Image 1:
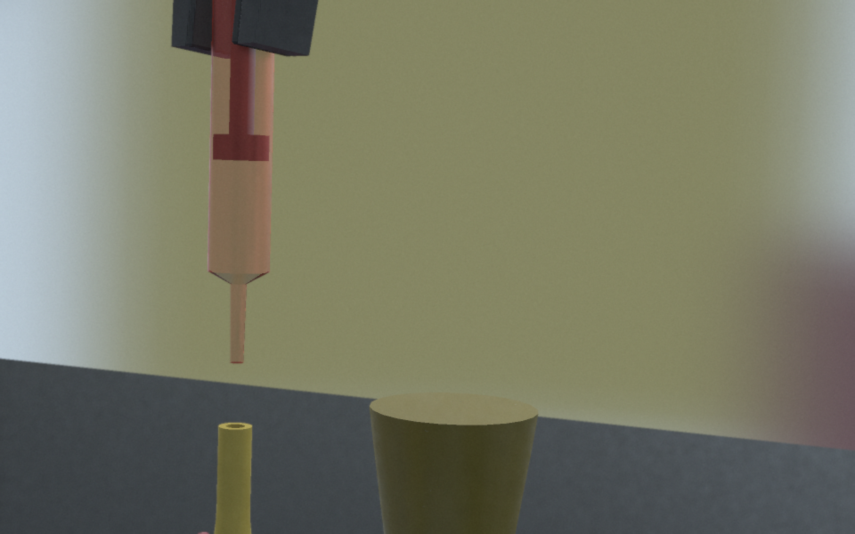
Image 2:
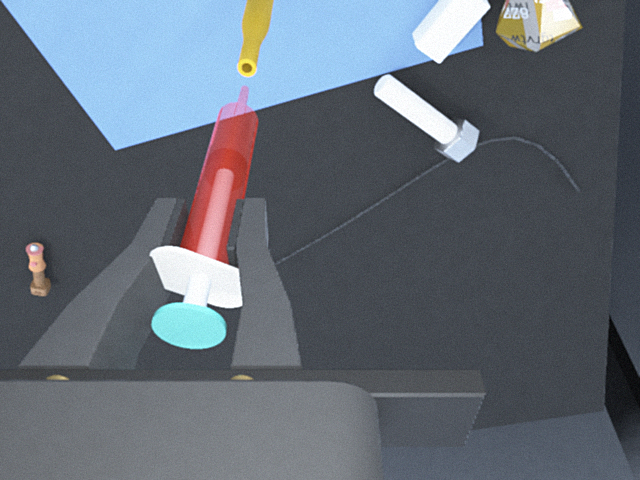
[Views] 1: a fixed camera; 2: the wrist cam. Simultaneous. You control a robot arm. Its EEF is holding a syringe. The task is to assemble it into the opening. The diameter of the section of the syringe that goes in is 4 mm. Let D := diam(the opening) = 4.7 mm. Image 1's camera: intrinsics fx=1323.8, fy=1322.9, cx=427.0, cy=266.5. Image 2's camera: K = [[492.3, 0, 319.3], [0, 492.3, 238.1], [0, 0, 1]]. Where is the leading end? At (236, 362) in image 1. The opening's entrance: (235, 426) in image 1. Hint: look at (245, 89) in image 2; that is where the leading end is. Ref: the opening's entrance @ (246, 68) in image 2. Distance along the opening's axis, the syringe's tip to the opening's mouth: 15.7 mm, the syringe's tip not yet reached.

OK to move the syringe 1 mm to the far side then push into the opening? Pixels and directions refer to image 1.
Yes. It's already straight, so go ahead.
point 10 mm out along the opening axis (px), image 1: (236, 385)
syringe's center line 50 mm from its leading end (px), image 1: (241, 154)
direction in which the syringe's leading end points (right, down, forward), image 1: [-0.03, 1.00, 0.07]
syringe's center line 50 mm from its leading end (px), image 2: (227, 166)
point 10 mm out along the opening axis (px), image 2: (244, 80)
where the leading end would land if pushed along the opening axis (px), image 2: (249, 69)
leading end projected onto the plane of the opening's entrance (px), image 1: (235, 427)
